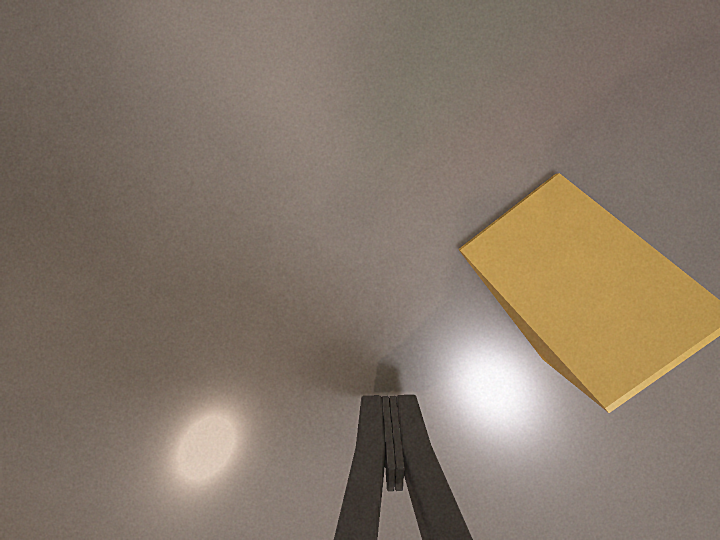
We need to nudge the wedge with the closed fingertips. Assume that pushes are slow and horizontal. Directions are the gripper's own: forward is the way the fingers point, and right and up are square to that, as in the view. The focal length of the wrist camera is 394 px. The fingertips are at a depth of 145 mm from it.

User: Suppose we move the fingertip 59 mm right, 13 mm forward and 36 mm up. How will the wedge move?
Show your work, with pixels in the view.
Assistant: The push goes from (388, 406) to (555, 303).
In the view, it goes mostly right.
The center of mass is at (581, 294). Projected to the push's height, it's at (575, 292).
The push's line passes through the center of mass.
Pushing right, through the center of mass, slides it with almost no turn.
Answer: It slides along with almost no turn.
